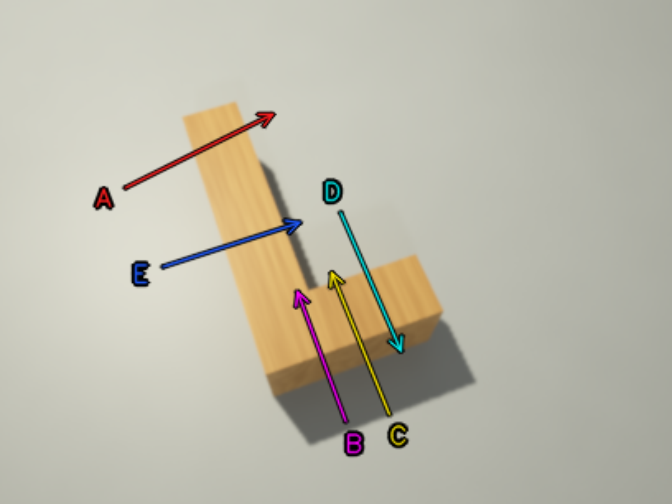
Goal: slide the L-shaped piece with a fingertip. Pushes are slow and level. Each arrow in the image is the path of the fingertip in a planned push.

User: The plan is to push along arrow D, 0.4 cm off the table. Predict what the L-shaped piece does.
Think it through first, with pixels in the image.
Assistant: The push goes from (340, 212) to (400, 350).
In the image, it goes mostly down.
The center of mass is at (283, 261). Projected to the push's height, it's at (285, 272).
The push's line passes right of the center of mass.
Pushing down, right of the center of mass, turns it clockwise.
Answer: It slides, and turns clockwise by about 20° (seen from above).
